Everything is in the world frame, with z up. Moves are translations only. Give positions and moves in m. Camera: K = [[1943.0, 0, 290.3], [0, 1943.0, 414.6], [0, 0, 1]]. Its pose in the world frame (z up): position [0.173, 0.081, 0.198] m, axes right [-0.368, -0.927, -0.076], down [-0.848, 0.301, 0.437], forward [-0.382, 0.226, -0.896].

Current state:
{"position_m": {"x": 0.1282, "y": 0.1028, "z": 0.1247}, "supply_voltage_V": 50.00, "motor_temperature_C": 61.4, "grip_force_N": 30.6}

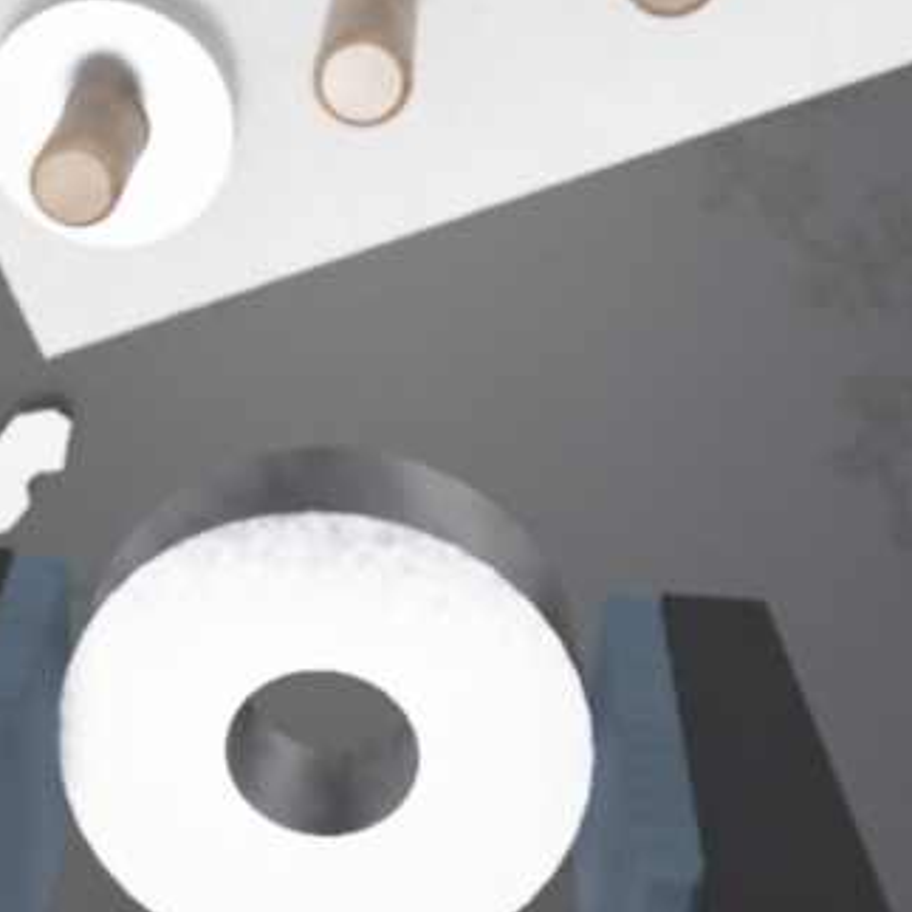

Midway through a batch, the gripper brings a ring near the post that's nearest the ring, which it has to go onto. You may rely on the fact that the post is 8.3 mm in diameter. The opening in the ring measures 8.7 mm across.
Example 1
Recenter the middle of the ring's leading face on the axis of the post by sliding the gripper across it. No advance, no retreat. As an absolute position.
{"x": 0.1346, "y": 0.1025, "z": 0.1247}

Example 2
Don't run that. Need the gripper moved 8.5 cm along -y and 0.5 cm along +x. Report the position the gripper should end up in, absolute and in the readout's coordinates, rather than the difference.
{"x": 0.1332, "y": 0.0178, "z": 0.1247}
